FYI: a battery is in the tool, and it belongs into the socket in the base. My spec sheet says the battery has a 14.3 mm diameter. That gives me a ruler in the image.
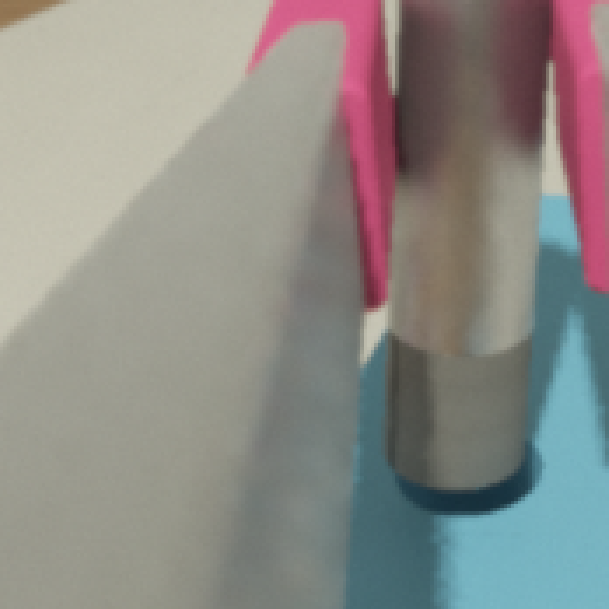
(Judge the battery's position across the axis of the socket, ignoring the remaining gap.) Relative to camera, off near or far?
Near
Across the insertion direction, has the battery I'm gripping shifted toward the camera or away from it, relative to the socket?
It has shifted toward the camera.
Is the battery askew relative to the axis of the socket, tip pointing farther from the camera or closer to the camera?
Closer
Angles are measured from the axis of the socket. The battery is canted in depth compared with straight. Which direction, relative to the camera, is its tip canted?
Toward the camera
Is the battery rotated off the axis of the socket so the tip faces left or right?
Left
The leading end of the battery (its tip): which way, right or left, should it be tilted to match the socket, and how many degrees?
Right, 5°
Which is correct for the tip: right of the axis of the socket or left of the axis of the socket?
Left
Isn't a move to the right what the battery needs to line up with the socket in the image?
Yes
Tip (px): x=454, y=451
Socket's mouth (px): x=469, y=467
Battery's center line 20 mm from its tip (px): x=463, y=271
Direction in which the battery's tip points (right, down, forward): [-0.07, 0.95, 0.30]
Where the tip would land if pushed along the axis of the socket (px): x=455, y=484
